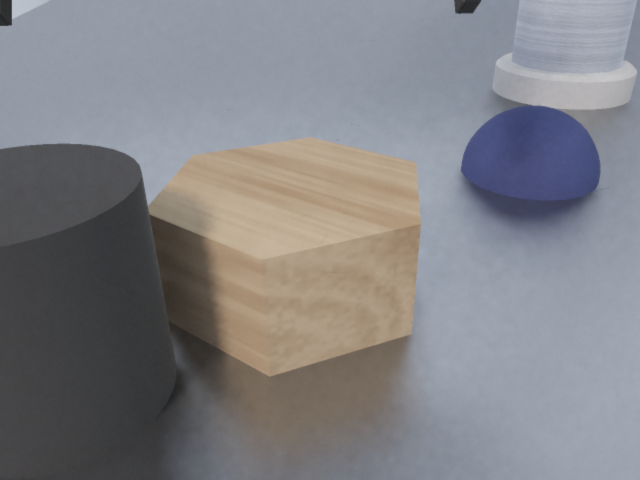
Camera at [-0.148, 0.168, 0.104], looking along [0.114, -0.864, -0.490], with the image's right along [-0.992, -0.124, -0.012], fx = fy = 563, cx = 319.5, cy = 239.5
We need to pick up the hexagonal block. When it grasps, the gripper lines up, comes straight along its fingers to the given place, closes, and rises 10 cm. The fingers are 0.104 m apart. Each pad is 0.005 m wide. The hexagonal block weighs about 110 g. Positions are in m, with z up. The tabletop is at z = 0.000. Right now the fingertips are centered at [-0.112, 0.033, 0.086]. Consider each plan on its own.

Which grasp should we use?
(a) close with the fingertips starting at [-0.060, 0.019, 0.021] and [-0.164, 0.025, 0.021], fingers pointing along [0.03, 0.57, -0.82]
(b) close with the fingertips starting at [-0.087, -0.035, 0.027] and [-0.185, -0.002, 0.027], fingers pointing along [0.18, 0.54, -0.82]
(a)

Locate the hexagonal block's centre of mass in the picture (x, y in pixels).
[293, 237]

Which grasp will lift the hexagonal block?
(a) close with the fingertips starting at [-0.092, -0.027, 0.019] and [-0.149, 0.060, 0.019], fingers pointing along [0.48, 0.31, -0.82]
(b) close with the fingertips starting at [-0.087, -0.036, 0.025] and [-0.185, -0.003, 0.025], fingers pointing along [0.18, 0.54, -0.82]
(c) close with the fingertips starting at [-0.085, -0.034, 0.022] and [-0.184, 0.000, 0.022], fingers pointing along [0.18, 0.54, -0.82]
(a)

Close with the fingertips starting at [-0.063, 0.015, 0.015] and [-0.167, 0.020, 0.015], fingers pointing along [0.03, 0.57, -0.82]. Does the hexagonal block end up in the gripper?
Yes
